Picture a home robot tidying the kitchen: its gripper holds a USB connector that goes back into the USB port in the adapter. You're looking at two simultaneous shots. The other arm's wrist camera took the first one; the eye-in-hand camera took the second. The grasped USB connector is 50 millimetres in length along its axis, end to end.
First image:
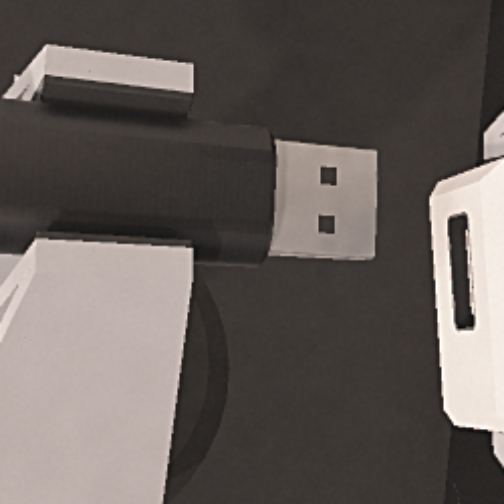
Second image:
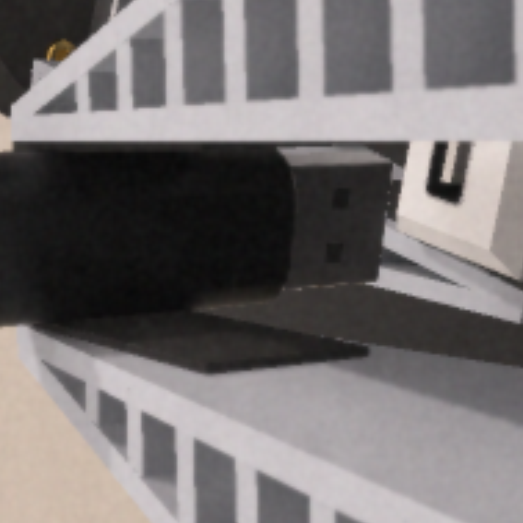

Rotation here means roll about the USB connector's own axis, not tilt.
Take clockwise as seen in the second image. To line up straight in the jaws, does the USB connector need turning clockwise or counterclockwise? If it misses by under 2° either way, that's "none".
counterclockwise
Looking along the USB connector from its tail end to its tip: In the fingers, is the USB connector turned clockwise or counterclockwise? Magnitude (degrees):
13.9° clockwise
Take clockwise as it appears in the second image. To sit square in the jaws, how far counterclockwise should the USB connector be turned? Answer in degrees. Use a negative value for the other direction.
13.9
